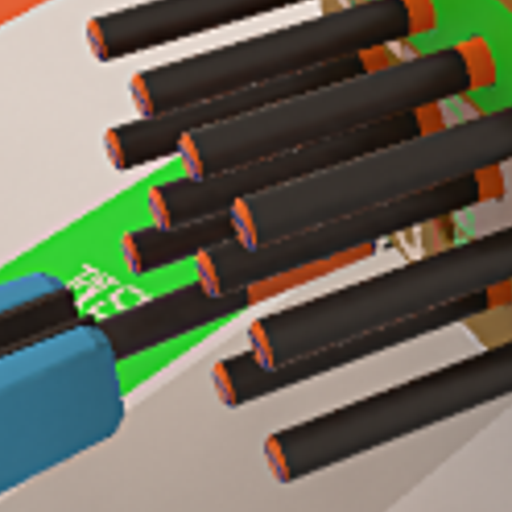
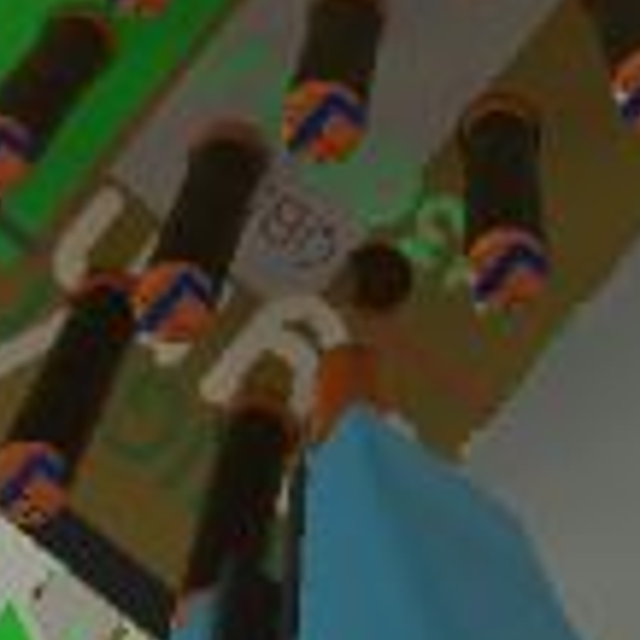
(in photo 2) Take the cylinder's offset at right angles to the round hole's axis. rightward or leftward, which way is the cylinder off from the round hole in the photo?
leftward

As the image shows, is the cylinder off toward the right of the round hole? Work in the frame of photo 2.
No

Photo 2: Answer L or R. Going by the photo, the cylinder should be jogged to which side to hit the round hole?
R

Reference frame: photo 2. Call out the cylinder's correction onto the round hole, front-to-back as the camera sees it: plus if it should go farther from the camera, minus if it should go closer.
-5 mm

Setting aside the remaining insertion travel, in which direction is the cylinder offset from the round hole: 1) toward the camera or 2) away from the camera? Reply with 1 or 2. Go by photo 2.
2
